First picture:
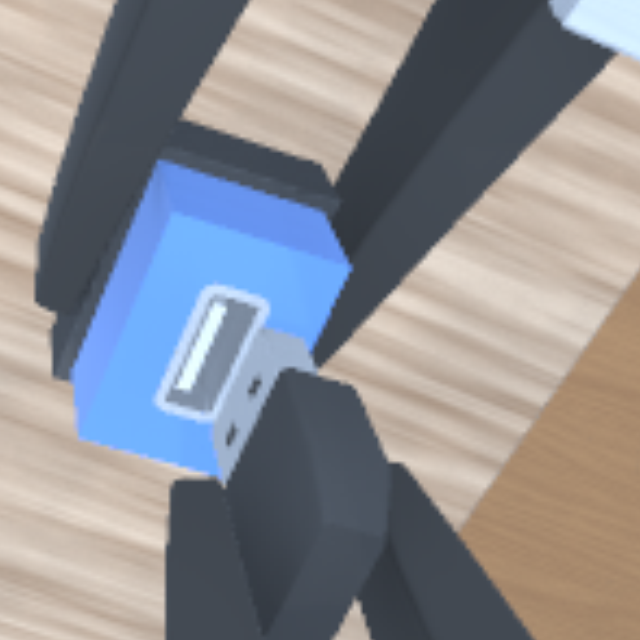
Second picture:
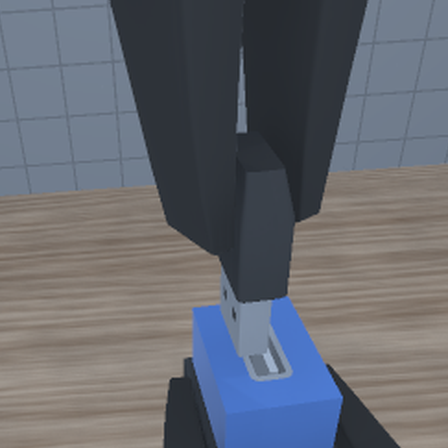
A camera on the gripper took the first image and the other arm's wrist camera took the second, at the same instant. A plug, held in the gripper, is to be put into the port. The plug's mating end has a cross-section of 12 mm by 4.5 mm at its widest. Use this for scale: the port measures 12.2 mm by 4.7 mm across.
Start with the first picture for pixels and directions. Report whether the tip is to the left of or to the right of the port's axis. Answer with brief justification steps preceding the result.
Tip at (256, 385), port at (211, 354)
Gap along the axis ≈ 5.0 mm
Pushed straight in, it lands at (247, 358)
Its miss has a component of 33.6 px right
Scale that way ≈ 10.69 px/mm
Offset = 33.6 / 10.69 = 3.1 mm
Answer: right

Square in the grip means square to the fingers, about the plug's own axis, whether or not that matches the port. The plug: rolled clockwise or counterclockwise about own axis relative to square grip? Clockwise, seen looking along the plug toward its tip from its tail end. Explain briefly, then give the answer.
Across its tip, its midline runs from (233, 379) to (278, 392)
Square in the fingers, that would run from (231, 387) to (280, 384)
So it's rolled about 22° clockwise
Answer: clockwise

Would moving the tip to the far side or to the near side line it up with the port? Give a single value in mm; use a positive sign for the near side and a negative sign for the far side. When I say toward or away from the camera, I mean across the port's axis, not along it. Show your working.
The first picture: tip at (256, 385), port at (211, 354)
The second picture: tip at (242, 330), port at (260, 348)
Let g be the gap along the axis, d the offset away from the first picture's camera, and s the offset to the right in the first picture
s ≈ 3.1 mm
In the first picture it looks 3.8 mm out along the axis: 0.5 g + 0.86 d - 0.02 s = 3.8
In the second picture it looks 2.5 mm out along the axis: 0.74 g + 0.37 d - 0.56 s = 2.5
Solving: g = 4.9 mm, d = 1.6 mm
Answer: 1.6
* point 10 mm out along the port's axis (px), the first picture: (226, 409)
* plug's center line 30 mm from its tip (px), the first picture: (322, 593)
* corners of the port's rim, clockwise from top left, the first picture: (212, 292), (259, 307), (210, 414), (164, 401)
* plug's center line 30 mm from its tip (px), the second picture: (252, 151)
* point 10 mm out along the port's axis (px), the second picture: (264, 300)
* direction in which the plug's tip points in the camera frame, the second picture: [0.05, 0.80, 0.59]
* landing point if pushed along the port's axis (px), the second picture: (241, 354)

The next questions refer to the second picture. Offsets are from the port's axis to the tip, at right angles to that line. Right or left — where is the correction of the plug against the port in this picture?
Right
